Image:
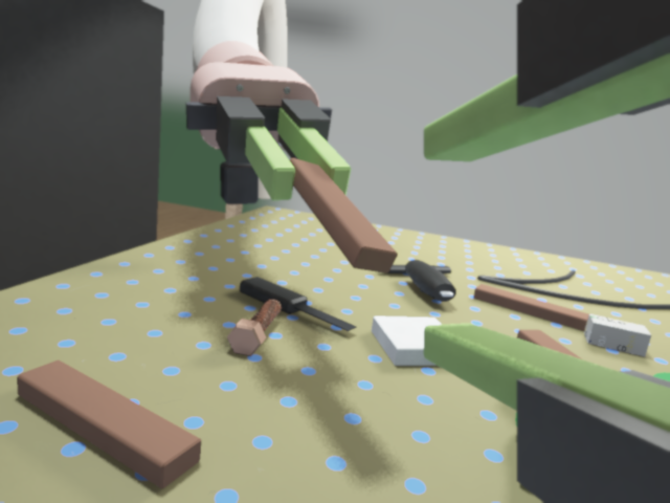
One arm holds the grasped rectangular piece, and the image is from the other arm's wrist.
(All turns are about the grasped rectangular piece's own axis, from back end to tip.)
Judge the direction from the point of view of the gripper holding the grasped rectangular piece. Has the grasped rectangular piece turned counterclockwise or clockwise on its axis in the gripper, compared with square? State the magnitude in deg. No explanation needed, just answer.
Counterclockwise, 16 deg
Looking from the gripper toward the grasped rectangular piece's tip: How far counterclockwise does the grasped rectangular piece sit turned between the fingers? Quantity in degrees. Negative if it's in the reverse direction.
16
